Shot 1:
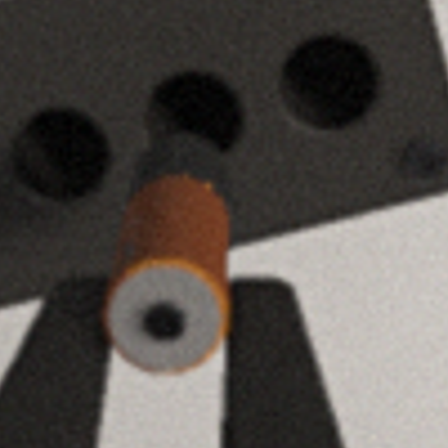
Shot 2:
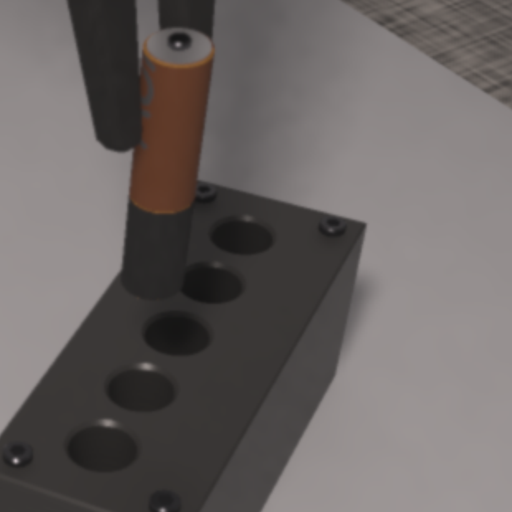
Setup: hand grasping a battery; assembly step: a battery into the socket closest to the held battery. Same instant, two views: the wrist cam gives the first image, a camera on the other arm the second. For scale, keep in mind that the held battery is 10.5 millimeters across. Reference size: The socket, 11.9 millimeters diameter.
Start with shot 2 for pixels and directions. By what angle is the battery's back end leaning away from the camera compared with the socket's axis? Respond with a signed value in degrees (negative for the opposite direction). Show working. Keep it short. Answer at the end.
If it were straight, the battery would be seen about 53° from end-on
It's seen about 51° from end-on
Its back end leans 53 - 51 = 2° toward the camera, so its leading end points away from the camera
Answer: -2
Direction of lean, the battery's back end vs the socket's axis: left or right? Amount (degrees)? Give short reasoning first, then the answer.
Leading end at (151, 281)
30 mm back along its center line: (169, 127)
If it were straight, that would be at (166, 123)
The difference has a component of 3.8 px right
At about 6.6 px/mm, that's 3.8 / 6.6 = 0.6 mm
Its back end leans asin(0.6 / 30) = 1° that way, so its leading end points left
Answer: 1° right
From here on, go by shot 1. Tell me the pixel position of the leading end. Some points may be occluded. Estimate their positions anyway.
(182, 179)
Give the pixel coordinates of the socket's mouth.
(192, 121)
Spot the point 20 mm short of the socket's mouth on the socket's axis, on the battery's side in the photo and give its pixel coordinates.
(183, 170)
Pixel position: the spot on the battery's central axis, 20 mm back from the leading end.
(175, 234)
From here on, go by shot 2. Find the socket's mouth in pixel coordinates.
(141, 387)
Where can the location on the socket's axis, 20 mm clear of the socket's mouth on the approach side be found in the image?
(149, 297)
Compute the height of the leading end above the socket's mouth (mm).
23.3
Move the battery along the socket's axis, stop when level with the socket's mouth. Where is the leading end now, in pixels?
(142, 387)
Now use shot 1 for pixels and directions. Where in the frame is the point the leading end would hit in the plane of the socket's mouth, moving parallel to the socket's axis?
(191, 120)
